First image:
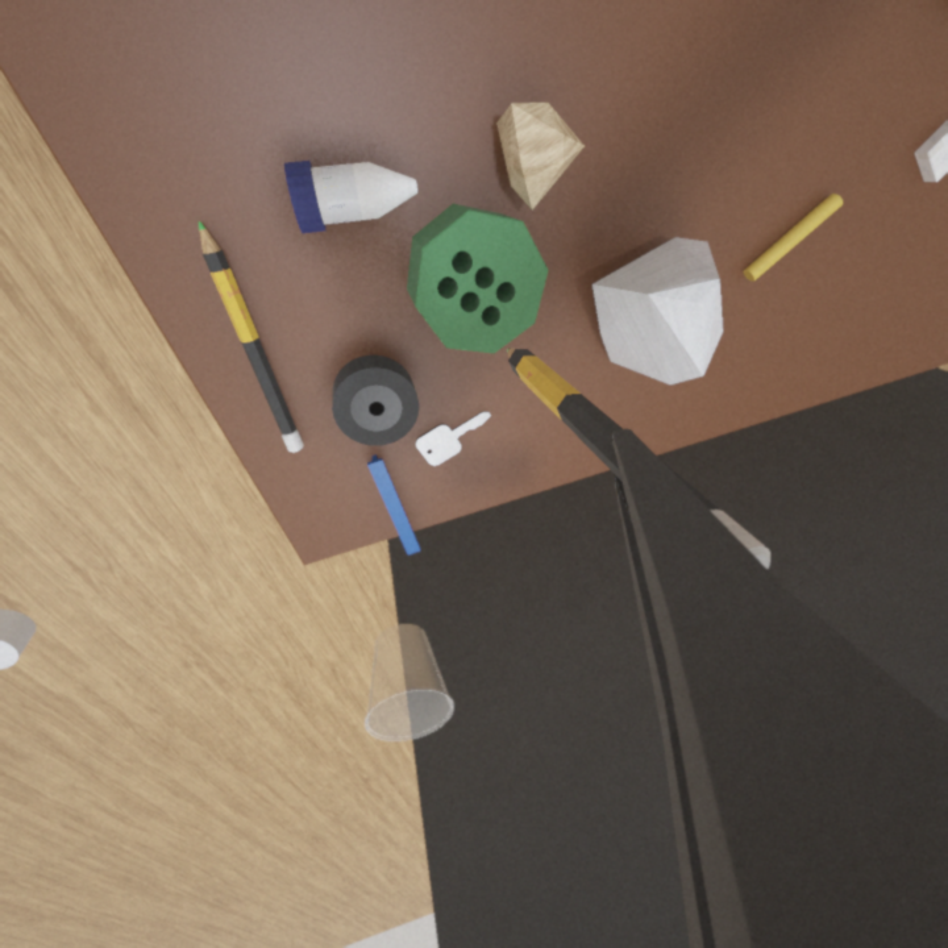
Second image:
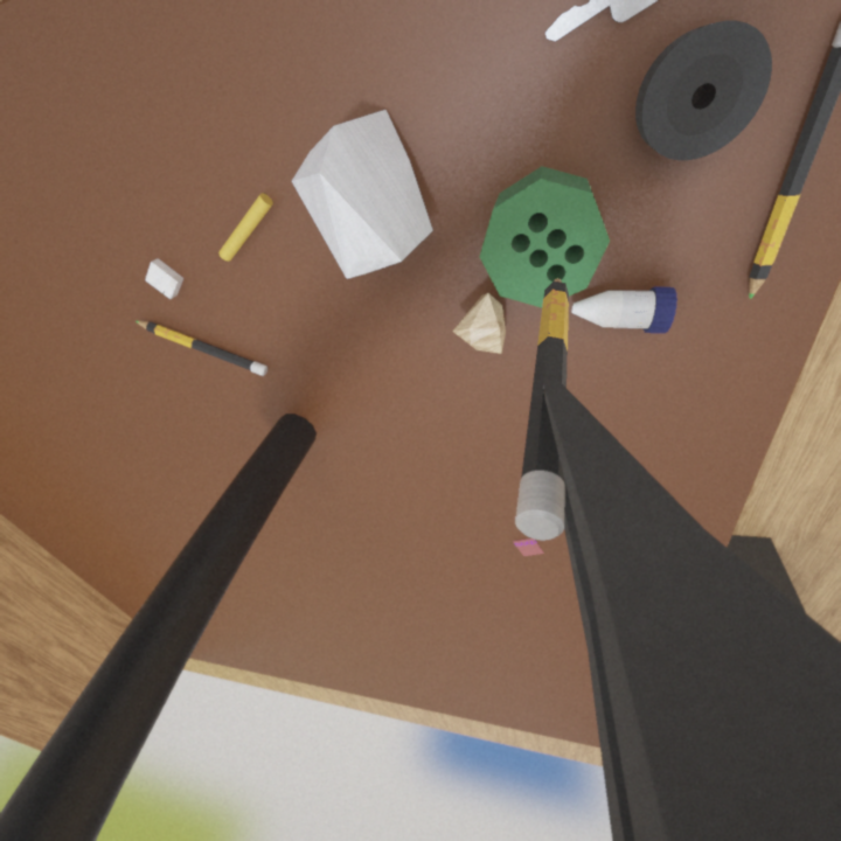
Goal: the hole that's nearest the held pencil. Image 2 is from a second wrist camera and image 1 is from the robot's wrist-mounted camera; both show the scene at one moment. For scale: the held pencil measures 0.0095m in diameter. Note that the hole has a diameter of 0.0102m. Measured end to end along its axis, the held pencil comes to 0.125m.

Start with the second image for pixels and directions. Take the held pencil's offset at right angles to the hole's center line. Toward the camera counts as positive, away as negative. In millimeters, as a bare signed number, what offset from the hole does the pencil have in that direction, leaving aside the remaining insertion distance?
2.5
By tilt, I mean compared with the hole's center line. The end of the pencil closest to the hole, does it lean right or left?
It leans right.
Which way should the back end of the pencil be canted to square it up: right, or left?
It should be canted right.
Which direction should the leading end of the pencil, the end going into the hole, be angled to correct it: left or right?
left
